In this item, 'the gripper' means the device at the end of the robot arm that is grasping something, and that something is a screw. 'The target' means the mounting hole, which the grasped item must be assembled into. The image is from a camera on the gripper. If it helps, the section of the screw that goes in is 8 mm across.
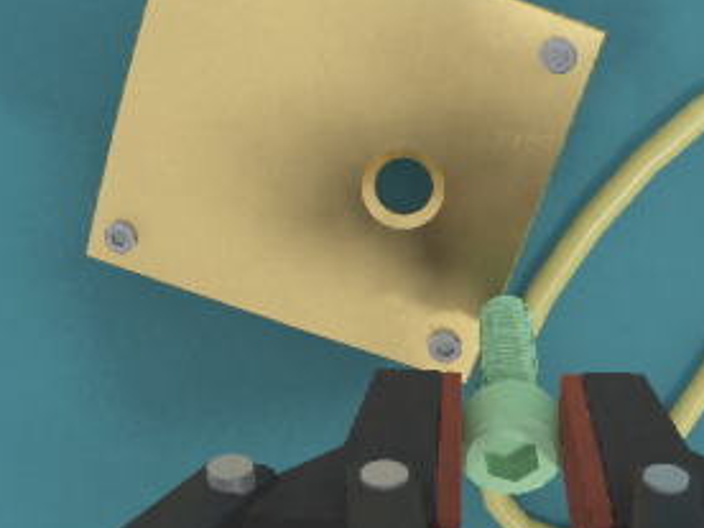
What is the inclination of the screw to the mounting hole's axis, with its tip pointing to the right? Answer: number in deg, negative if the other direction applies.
1
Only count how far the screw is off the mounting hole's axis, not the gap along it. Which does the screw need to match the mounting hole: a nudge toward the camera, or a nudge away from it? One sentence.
It needs a nudge toward the camera.
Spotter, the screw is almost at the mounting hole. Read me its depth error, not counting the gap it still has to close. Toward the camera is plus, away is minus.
-18.5 mm
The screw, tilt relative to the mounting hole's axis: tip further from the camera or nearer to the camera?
Nearer
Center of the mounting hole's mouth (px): (402, 189)
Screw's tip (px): (505, 317)
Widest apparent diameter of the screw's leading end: 52 px
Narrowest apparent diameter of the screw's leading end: 44 px
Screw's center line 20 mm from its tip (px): (509, 397)
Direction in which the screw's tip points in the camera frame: [0.04, -0.50, 0.86]
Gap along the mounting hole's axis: 2.4 mm
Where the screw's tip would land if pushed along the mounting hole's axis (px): (505, 311)
